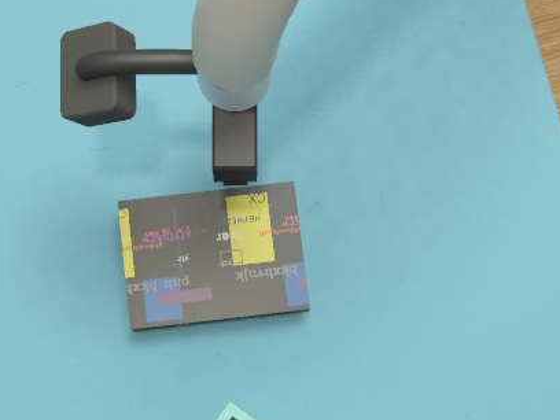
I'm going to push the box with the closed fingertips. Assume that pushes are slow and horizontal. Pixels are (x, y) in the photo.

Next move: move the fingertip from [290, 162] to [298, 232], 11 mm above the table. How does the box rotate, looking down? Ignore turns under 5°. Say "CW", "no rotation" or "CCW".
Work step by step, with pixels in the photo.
In the photo, it goes mostly down.
The center of mass is at [213, 256].
The push's line passes right of the center of mass.
Pushing down, right of the center of mass, turns it clockwise.
Answer: CW
